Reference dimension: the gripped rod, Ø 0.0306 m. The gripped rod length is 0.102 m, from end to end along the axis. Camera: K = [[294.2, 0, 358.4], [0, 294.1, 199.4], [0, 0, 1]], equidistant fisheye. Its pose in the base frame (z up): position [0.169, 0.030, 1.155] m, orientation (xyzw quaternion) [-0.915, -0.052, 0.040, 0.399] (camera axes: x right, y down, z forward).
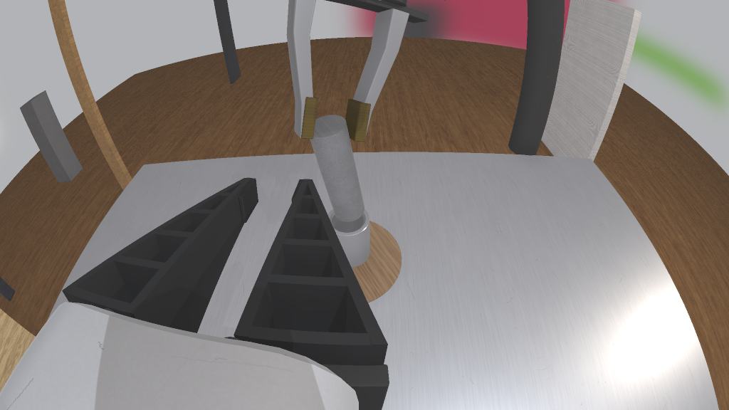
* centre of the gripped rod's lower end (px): (349, 209)
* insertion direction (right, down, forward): [0.03, 0.73, 0.68]
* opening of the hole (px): (347, 219)
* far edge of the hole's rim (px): (346, 207)
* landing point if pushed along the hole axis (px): (349, 215)
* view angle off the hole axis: 44°
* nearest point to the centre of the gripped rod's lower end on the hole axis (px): (347, 212)

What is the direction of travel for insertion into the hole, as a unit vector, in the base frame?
[0.00, 0.00, -1.00]

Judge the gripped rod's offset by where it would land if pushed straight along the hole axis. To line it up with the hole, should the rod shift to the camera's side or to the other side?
the camera's side

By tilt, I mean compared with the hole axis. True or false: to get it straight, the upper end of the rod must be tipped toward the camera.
False

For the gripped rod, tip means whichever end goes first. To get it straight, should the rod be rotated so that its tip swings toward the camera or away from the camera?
Toward the camera
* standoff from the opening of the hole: 9 mm

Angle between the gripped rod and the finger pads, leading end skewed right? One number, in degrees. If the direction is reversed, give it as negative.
26

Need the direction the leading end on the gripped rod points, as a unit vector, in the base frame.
[0.11, 0.11, -0.99]
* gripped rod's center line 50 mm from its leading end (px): (339, 173)
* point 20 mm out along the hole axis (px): (346, 204)

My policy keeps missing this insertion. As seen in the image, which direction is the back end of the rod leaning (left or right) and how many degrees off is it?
Left, 7 degrees

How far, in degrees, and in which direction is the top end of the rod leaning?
7° to the left
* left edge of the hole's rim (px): (331, 220)

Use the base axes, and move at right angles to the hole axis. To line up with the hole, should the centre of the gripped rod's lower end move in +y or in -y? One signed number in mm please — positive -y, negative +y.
5
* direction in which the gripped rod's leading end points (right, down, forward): [0.15, 0.66, 0.74]
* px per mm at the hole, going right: 1.0
